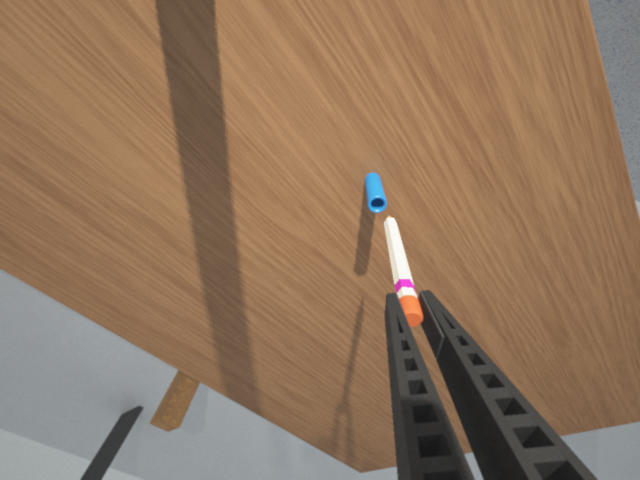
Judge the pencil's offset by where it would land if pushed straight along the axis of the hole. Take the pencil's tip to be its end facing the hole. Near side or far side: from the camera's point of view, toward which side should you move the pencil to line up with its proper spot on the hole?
Near side

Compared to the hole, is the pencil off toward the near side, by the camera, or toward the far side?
Toward the far side, 3.2 mm.

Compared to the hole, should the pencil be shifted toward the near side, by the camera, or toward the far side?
Toward the near side, 3.2 mm.

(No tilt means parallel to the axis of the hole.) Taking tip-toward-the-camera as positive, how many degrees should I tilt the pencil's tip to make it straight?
8 degrees

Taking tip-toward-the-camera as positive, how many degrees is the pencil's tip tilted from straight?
-8 degrees

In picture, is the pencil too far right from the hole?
Yes

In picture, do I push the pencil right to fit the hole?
No
